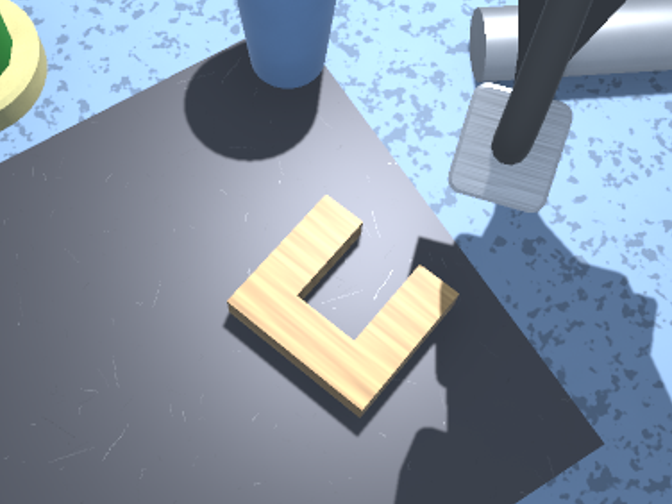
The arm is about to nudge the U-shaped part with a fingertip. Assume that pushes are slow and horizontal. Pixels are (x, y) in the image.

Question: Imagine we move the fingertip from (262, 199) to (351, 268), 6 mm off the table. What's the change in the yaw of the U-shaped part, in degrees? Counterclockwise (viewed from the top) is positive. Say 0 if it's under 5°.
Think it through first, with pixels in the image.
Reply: In the image, it goes mostly right.
The center of mass is at (336, 310).
The push's line passes above the center of mass.
Pushing right, above the center of mass, turns it clockwise.
Answer: -20
